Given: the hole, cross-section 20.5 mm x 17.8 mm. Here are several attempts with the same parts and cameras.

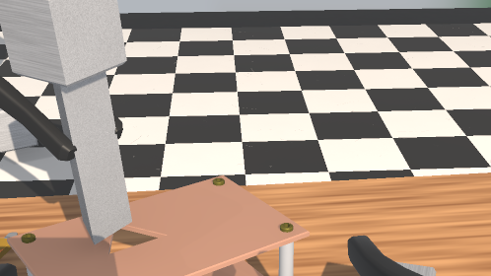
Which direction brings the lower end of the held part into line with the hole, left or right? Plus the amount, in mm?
8.0 mm right

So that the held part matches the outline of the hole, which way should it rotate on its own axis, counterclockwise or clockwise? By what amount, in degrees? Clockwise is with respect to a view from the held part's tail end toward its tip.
19° clockwise

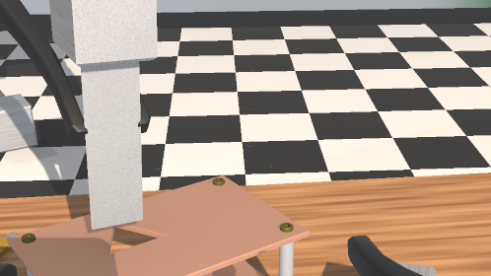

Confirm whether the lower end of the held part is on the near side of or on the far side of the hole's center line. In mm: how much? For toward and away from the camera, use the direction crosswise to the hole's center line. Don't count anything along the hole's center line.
1.8 mm to the near side

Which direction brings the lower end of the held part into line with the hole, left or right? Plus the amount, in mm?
4.6 mm right

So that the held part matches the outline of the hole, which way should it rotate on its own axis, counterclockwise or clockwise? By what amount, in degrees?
6° counterclockwise

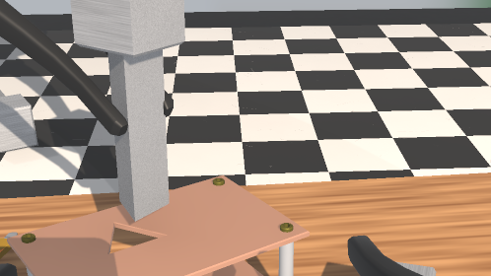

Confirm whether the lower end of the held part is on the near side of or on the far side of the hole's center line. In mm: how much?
4.4 mm to the far side

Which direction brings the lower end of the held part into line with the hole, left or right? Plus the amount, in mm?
4.8 mm left

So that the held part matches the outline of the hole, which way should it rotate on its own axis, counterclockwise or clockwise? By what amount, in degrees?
22° clockwise

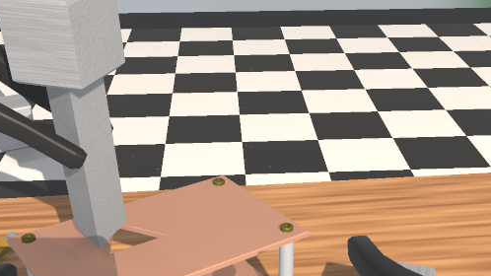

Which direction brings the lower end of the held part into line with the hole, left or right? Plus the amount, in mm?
9.0 mm right

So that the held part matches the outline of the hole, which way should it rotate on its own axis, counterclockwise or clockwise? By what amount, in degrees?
34° clockwise

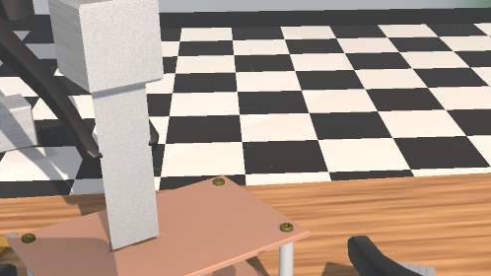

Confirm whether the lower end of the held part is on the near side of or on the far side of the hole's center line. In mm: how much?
0.0 mm

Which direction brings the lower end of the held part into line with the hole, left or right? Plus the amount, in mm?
0.0 mm

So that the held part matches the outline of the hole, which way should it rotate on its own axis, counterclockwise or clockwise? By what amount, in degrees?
0°

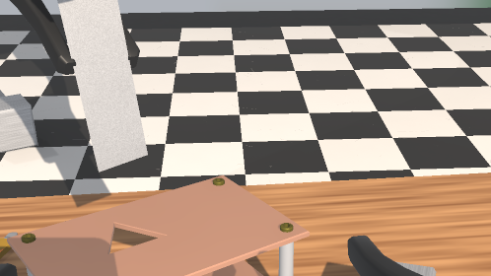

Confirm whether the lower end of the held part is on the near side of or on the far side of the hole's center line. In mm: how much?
2.9 mm to the far side

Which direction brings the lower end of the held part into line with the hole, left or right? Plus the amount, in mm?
1.0 mm right

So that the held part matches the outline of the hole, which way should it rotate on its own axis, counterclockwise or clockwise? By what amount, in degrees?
0°

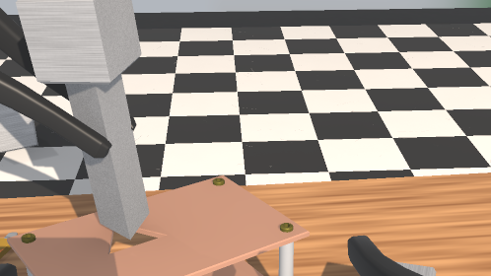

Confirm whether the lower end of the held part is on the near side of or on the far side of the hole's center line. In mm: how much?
4.1 mm to the far side

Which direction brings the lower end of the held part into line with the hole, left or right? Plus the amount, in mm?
0.5 mm right

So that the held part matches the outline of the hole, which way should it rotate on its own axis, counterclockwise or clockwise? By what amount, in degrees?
41° clockwise

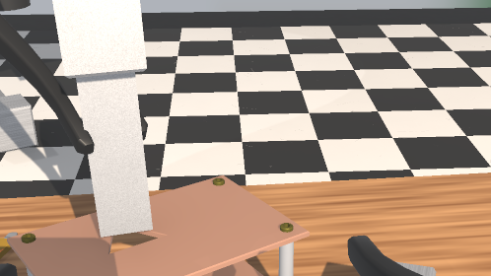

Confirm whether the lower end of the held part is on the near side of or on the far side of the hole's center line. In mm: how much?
1.6 mm to the far side

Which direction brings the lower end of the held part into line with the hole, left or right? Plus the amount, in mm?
1.0 mm right

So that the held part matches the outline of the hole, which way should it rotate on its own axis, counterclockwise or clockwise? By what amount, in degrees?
19° counterclockwise
